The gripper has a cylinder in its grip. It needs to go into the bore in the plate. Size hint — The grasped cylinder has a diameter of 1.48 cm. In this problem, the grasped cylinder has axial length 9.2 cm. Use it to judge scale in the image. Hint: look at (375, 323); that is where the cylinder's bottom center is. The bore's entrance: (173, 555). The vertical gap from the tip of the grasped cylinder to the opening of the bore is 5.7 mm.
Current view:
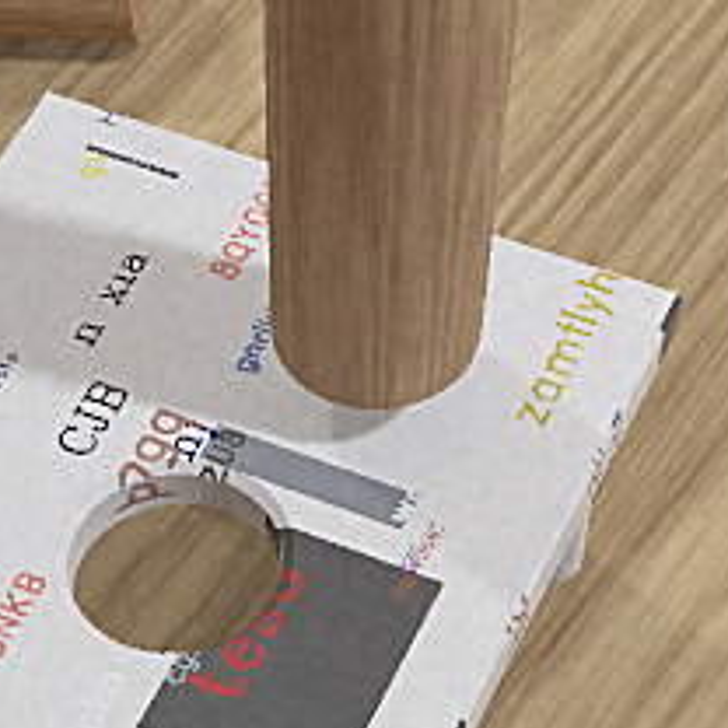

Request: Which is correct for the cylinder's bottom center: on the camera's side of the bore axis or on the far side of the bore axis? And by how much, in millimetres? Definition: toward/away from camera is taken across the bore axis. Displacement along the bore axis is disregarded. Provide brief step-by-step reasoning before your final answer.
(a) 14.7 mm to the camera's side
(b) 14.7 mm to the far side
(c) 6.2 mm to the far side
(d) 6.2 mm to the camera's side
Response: Bottom at (375, 323), bore at (173, 555)
Gap along the axis ≈ 5.7 mm
Pushed straight in, it lands at (375, 377)
Its miss has a component of 165.9 px away from the camera
Scale that way ≈ 11.32 px/mm
Offset = 165.9 / 11.32 = 14.7 mm
=> b

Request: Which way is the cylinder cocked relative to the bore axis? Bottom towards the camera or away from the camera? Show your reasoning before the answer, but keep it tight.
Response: If it were straight, the cylinder would be seen about 41° from end-on
It's seen about 39° from end-on
Its back end leans 41 - 39 = 2° towards the camera, so its bottom points away from the camera
=> away

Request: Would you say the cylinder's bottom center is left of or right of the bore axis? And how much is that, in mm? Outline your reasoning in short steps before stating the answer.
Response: Bottom at (375, 323), bore at (173, 555)
Gap along the axis ≈ 5.7 mm
Pushed straight in, it lands at (375, 377)
Its miss has a component of 209.6 px right
Scale that way ≈ 14.08 px/mm
Offset = 209.6 / 14.08 = 14.9 mm
=> right, 14.9 mm

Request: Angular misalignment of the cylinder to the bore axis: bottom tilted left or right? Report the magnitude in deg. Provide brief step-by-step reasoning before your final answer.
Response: Bottom at (375, 323)
20 mm back along its center line: (385, 111)
If it were straight, that would be at (379, 102)
The difference has a component of 5.5 px right
At about 16.23 px/mm, that's 5.5 / 16.23 = 0.3 mm
Its back end leans asin(0.3 / 20) = 1° that way, so its bottom points left
=> left, 1 degree

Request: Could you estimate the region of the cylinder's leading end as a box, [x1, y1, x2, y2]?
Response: [270, 240, 481, 409]

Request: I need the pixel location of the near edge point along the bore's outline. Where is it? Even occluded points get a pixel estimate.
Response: (175, 646)

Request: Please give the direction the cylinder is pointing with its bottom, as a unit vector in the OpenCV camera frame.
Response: [0.04, 0.41, 0.91]

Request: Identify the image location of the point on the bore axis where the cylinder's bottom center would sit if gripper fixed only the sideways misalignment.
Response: (167, 505)

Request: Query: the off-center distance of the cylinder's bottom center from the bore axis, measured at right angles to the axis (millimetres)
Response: 20.9 mm
